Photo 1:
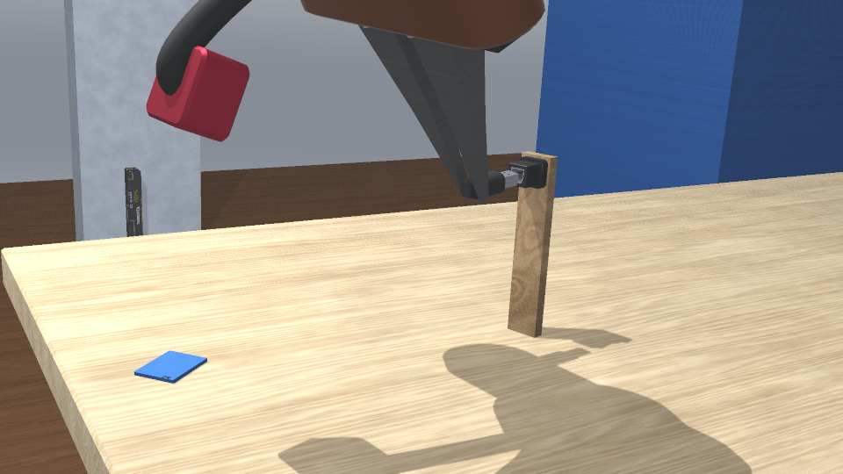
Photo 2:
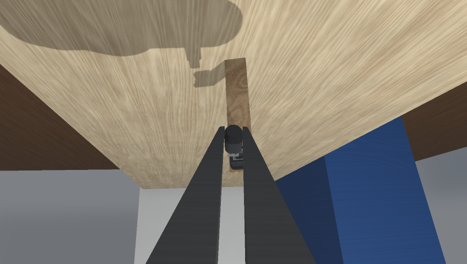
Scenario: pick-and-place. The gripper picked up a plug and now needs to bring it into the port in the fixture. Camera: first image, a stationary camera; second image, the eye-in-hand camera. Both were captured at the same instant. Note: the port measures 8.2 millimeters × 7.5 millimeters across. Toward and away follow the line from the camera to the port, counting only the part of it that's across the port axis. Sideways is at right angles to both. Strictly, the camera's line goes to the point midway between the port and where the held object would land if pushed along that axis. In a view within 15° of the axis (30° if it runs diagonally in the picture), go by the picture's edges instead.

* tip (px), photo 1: (513, 178)
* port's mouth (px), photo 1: (517, 175)
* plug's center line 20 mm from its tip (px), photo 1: (487, 184)
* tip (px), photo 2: (233, 151)
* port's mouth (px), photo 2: (238, 154)
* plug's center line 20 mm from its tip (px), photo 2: (233, 141)
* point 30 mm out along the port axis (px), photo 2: (233, 142)
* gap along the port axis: 8 mm
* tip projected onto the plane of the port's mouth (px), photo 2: (234, 154)
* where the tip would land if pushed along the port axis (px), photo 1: (521, 176)
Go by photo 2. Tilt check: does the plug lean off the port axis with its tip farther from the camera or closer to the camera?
closer
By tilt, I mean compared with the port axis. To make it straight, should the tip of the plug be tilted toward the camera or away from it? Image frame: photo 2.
The tip should be tilted 2° away from the camera.
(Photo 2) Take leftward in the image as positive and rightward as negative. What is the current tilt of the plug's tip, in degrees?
9°
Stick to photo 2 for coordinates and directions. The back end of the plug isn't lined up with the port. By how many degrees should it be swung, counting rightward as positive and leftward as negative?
-9°
